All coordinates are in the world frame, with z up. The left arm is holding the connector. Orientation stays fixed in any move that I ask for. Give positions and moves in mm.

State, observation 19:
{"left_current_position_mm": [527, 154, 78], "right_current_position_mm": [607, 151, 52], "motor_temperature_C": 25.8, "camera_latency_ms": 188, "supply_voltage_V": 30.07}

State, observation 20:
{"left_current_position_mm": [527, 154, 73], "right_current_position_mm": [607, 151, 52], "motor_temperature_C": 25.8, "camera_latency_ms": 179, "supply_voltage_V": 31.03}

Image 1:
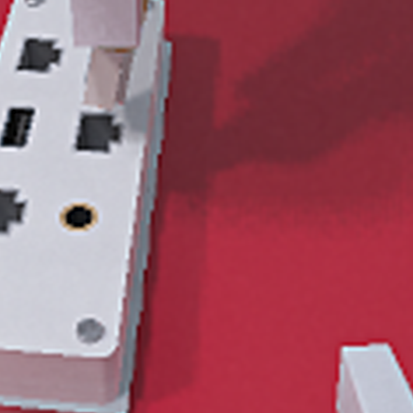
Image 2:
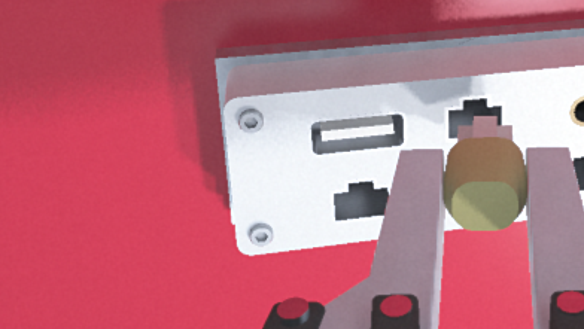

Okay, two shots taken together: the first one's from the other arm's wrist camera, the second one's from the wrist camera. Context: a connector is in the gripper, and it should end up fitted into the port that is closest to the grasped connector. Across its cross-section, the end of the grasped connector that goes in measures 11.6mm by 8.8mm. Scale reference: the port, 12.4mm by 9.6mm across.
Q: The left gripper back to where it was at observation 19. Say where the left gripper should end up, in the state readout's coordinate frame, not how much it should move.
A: [527, 154, 78]
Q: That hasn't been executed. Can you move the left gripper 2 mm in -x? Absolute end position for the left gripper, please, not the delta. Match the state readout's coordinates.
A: [525, 154, 73]
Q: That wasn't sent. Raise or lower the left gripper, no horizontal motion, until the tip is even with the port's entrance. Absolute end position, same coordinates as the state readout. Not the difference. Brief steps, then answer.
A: Now at [527, 154, 73]
Move by [0, 0, -11]
x: 527 + 0 = 527
y: 154 + 0 = 154
z: 73 - 11 = 62
So: [527, 154, 62]
